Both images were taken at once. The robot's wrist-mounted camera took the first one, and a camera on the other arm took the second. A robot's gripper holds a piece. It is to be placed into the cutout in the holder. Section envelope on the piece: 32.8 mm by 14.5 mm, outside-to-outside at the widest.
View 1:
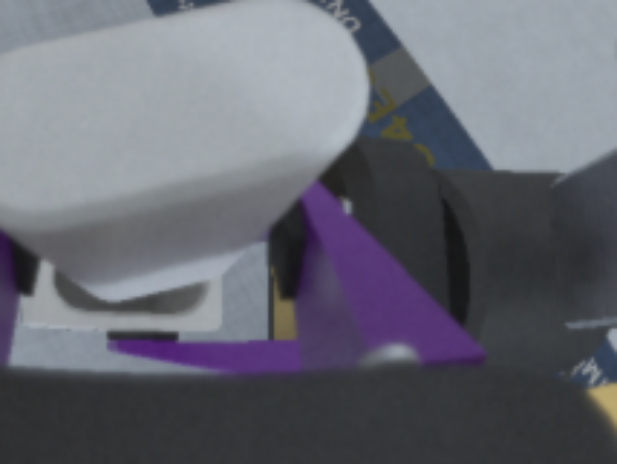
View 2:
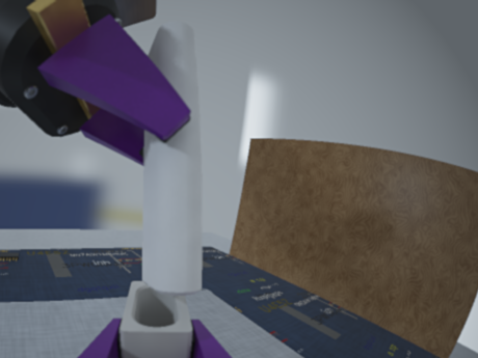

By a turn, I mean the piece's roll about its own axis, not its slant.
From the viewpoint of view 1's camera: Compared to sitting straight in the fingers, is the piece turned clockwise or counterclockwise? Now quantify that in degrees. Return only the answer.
Counterclockwise, 15 degrees

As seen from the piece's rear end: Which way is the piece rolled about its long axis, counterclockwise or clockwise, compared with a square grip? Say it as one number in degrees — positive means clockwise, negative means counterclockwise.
-15
